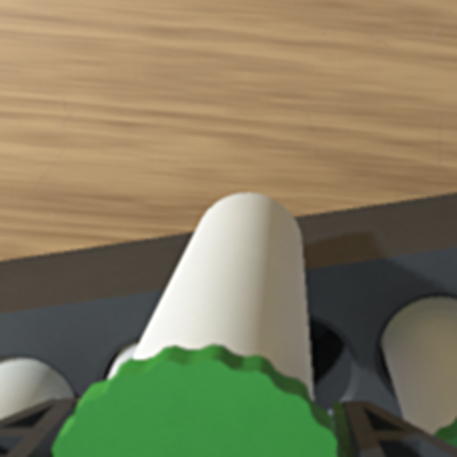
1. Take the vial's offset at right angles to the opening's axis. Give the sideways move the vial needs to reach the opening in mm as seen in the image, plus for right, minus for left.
+13.7 mm
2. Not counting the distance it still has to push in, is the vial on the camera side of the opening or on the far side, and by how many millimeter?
On the camera side, 36.9 mm.
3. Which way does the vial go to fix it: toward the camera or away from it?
Away from the camera, 36.9 mm.
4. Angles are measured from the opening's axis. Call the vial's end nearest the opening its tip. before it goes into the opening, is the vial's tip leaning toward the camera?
no
